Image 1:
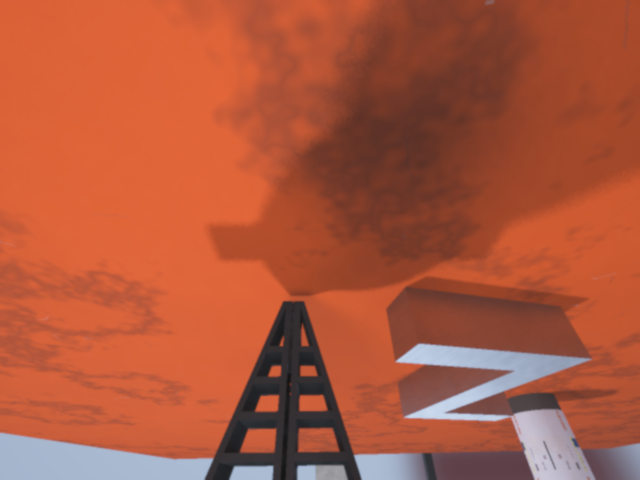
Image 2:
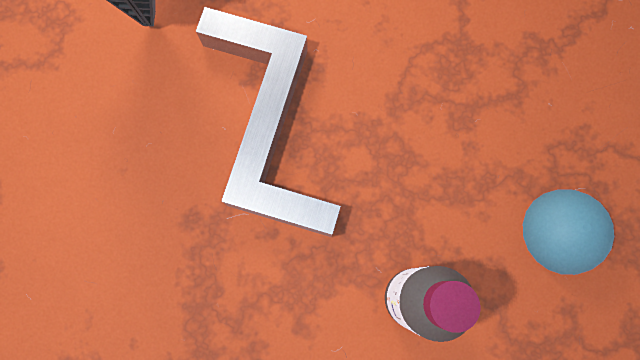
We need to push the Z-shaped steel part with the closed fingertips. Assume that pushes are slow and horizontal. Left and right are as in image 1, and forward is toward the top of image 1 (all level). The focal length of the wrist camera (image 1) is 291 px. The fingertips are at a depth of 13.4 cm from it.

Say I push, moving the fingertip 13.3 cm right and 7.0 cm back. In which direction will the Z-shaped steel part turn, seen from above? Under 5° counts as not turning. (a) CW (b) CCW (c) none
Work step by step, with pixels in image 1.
The push goes from [294, 308] to [508, 357].
In image 1, it goes mostly right.
The center of mass is at [464, 374]. Projected to the push's height, it's at [462, 367].
The push's line passes above the center of mass.
Pushing right, above the center of mass, turns it clockwise.
Answer: a
